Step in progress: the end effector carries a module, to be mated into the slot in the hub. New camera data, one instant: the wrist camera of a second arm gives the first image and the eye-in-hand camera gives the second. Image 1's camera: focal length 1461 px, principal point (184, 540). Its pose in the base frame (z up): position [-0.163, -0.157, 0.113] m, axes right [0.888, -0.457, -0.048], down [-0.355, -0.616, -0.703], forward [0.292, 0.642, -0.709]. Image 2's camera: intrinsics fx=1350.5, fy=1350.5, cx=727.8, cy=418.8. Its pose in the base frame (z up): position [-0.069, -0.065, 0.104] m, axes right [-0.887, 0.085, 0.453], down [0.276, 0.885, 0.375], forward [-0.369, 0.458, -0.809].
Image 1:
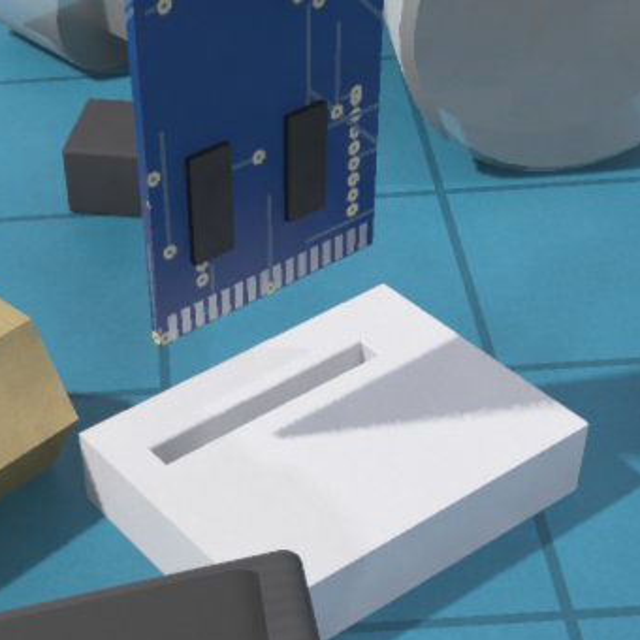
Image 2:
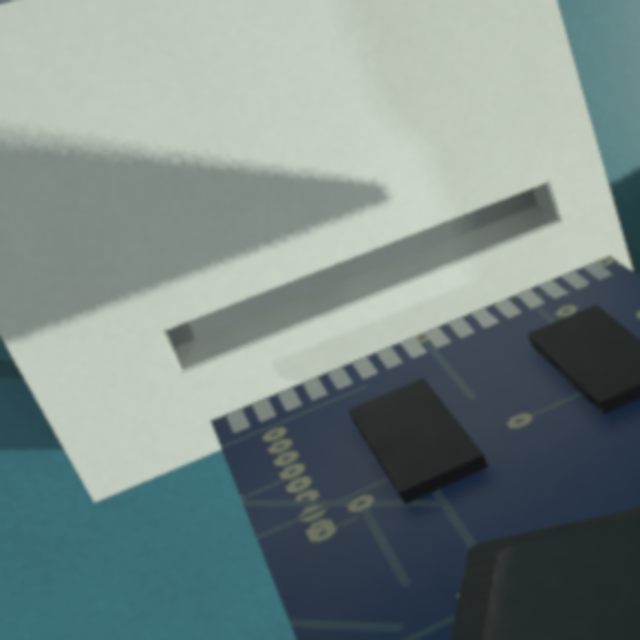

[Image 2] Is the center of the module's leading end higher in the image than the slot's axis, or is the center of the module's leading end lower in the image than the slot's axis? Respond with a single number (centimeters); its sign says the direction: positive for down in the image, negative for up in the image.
0.0
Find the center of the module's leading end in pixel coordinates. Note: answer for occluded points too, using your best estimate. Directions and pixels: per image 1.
(266, 291)
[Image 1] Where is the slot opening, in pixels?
(268, 399)
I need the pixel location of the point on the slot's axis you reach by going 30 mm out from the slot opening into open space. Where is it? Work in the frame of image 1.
(266, 206)
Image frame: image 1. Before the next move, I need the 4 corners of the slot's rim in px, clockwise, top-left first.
(149, 448), (361, 340), (379, 353), (166, 463)
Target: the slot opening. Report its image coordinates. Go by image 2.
(371, 273)
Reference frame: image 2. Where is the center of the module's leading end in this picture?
(422, 341)
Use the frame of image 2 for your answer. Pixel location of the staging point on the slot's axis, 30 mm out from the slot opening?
(471, 393)
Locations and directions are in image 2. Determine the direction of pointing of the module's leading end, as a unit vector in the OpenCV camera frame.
[-0.46, -0.37, 0.81]
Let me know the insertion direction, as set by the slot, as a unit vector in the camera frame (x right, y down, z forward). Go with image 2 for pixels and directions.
[-0.45, -0.37, 0.81]
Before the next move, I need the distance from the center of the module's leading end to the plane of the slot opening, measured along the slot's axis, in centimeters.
1.7
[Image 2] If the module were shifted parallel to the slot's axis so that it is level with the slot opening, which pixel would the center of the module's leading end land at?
(370, 278)
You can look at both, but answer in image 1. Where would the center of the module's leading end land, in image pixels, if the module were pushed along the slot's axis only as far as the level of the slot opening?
(267, 397)
